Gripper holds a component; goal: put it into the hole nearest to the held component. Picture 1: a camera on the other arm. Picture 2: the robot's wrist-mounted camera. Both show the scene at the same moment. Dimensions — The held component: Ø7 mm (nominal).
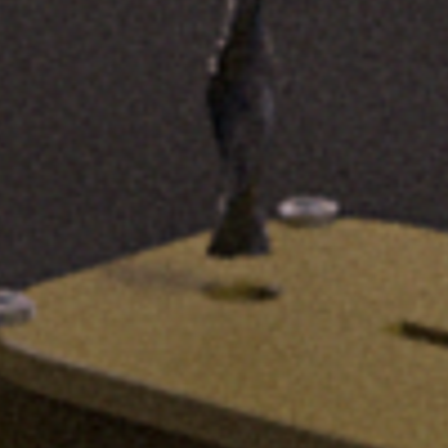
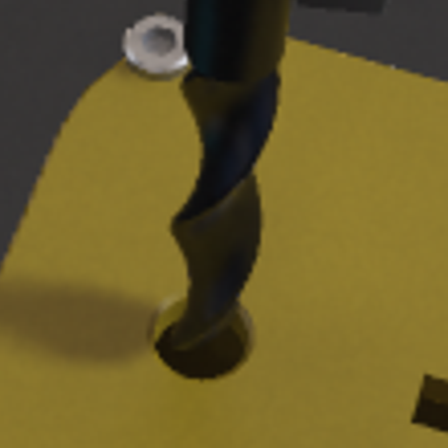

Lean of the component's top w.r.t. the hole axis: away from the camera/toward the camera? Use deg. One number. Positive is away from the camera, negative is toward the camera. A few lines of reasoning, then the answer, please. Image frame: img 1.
If it were straight, the component would be seen about 74° from end-on
It's seen about 77° from end-on
Its top leans 77 - 74 = 3° away from the camera, so its lower end points toward the camera
Final answer: 3

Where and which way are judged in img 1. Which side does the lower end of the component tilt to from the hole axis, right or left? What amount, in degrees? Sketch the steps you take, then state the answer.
Lower end at (238, 254)
20 mm back along its center line: (244, 51)
If it were straight, that would be at (238, 53)
The difference has a component of 5.9 px right
At about 10.48 px/mm, that's 5.9 / 10.48 = 0.6 mm
Its top leans asin(0.6 / 20) = 2° that way, so its lower end points left
Final answer: Left, 2 degrees

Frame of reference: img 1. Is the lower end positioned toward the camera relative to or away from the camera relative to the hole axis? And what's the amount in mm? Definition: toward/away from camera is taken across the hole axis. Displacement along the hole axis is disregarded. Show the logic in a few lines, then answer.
Img 1: lower end at (238, 254), hole at (241, 290)
Img 2: lower end at (205, 321), hole at (201, 334)
Let g be the gap along the axis, d the offset away from img 1's camera, and s the offset to the right in img 1
s ≈ -0.3 mm
In img 1 it looks 3.5 mm out along the axis: 0.96 g + 0.28 d = 3.5
In img 2 it looks 1.0 mm out along the axis: 0.47 g + 0.78 d + 0.41 s = 1.0
Solving: g = 3.9 mm, d = -0.9 mm
Final answer: Toward, 0.9 mm
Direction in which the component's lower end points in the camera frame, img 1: [-0.01, 0.96, 0.27]
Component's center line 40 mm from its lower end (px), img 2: (238, 7)
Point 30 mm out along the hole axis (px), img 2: (220, 131)
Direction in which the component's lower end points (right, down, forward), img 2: [-0.12, 0.64, 0.76]
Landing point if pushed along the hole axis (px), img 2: (202, 345)
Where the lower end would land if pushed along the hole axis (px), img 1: (238, 293)

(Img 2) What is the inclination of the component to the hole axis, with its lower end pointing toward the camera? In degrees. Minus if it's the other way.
3

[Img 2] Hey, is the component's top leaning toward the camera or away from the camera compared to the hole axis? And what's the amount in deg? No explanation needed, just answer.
Away, 3 degrees

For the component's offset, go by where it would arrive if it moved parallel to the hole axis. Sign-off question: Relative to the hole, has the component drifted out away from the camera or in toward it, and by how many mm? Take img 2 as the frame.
In toward the camera, 1.0 mm

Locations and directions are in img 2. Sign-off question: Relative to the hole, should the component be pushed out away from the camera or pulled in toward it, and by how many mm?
Out away from the camera, 1.0 mm
